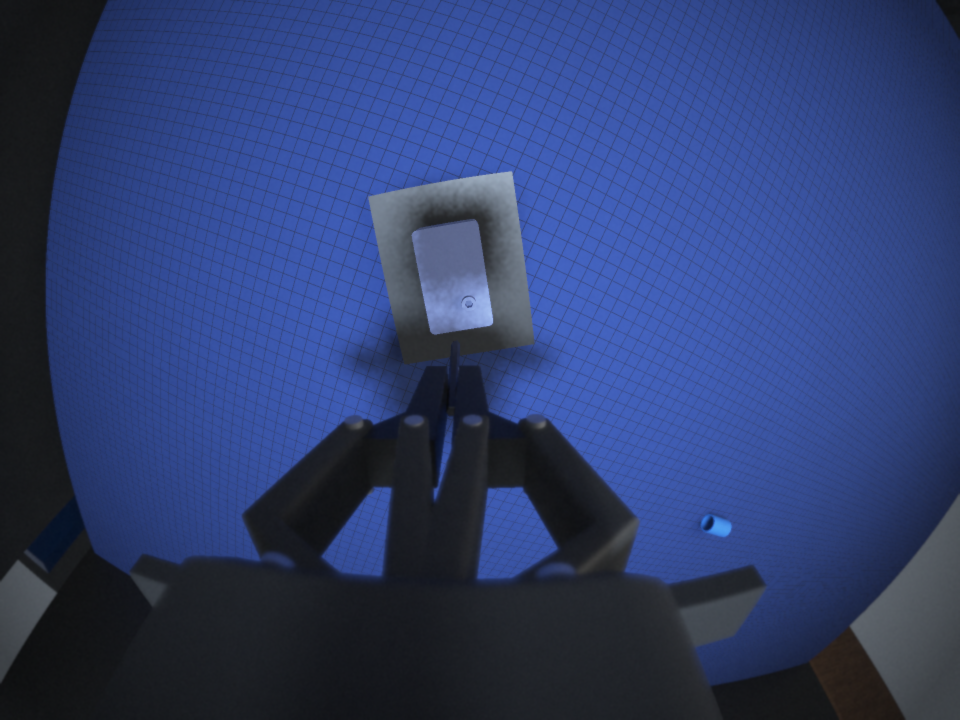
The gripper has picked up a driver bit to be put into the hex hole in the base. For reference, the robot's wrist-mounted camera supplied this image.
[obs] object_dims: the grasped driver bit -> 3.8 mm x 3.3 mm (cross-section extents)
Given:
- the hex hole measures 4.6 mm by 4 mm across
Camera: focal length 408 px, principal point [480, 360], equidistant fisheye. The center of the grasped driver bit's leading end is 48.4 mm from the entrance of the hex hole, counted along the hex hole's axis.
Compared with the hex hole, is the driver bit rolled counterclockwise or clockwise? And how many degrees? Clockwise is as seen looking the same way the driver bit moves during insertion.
Can't tell exactly from this view: probably between 25.0° clockwise and 9.0° counterclockwise. A closer look or another angle would help.
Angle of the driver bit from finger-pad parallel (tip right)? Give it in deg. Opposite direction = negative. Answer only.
-1.5
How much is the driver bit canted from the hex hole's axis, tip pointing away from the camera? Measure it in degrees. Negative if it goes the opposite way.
0.0
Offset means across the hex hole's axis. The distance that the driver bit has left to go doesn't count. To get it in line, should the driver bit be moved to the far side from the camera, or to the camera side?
To the camera side, 5.4 mm.
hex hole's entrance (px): [468, 304]
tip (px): [455, 344]
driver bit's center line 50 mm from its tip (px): [452, 397]
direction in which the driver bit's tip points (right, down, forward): [-0.04, -0.38, 0.92]
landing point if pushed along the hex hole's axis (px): [457, 313]
